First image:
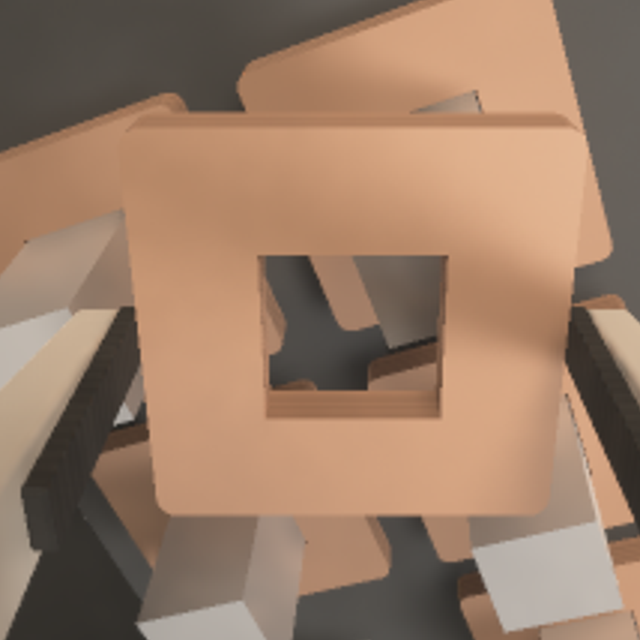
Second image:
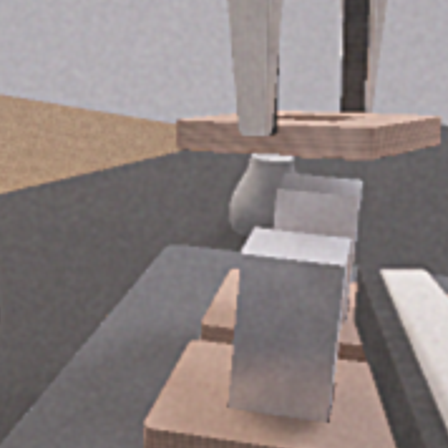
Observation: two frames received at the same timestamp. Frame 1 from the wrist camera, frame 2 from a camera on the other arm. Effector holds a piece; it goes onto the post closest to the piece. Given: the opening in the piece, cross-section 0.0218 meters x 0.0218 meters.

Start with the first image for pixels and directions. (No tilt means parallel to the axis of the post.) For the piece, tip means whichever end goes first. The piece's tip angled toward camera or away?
away
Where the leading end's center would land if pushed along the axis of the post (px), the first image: (357, 270)
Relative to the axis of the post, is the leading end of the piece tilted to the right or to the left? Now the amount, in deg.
Left, 3.0°
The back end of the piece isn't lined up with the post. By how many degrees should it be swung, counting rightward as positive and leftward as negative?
-3.0°
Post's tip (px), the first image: (437, 266)
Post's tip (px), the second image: (321, 184)
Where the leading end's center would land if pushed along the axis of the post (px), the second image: (306, 191)
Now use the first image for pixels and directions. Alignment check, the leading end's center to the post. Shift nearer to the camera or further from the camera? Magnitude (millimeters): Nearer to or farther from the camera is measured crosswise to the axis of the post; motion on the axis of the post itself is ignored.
Nearer, 1 mm
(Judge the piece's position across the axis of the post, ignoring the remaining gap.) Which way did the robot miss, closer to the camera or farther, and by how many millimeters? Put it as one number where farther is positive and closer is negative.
+1 mm
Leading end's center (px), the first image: (352, 315)
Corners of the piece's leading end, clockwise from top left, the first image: (130, 112), (575, 112), (537, 483), (168, 483)
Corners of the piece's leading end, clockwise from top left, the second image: (172, 149), (267, 135), (442, 143), (369, 160)
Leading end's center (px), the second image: (311, 146)
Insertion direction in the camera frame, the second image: [-0.06, 0.95, 0.31]
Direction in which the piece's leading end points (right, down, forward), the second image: [0.00, 0.98, 0.21]
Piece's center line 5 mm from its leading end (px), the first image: (352, 332)
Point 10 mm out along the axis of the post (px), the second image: (325, 147)
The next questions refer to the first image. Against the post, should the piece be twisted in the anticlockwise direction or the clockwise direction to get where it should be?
anticlockwise
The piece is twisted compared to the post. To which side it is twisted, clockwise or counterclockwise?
Clockwise
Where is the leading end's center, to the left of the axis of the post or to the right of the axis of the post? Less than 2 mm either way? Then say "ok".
Left
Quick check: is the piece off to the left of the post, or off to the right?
It's off to the left.
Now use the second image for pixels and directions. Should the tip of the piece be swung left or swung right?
It should be swung left.
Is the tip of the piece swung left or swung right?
It's swung right.
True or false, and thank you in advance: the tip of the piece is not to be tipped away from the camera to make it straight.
False
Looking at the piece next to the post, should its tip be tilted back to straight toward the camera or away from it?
Its tip should be tilted back away from the camera.
